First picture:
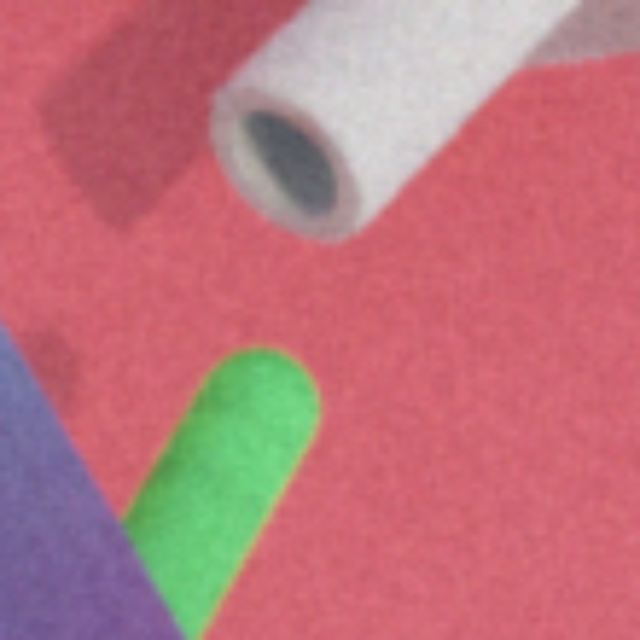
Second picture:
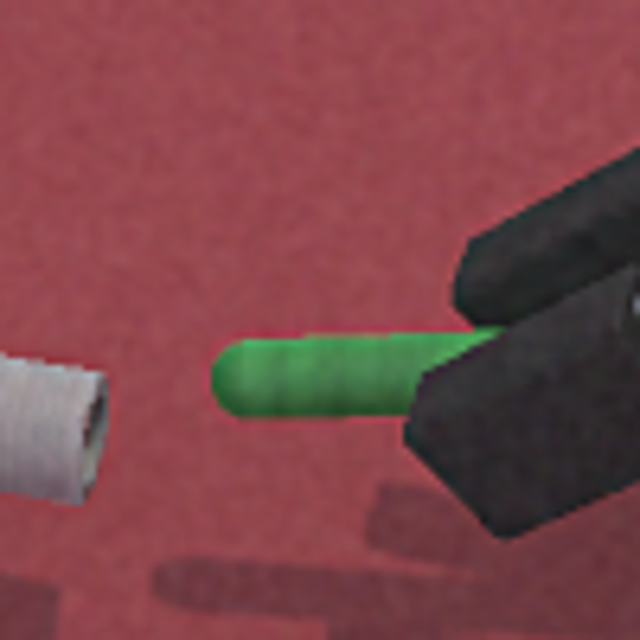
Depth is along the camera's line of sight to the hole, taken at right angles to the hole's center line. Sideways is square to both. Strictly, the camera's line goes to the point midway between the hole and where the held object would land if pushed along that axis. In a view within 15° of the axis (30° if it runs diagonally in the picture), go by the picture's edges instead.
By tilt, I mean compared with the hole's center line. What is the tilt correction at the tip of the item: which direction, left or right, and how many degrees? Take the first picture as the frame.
Right, 11°
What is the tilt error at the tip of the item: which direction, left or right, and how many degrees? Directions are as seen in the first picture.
Left, 11°
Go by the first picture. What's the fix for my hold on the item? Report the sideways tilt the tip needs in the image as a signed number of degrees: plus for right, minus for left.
11°
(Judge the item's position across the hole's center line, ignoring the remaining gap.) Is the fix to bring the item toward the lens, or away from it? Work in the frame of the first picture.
Toward the lens, 2.7 mm.
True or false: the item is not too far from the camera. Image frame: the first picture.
False
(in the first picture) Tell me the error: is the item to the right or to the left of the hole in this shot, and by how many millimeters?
To the right, 8.3 millimeters
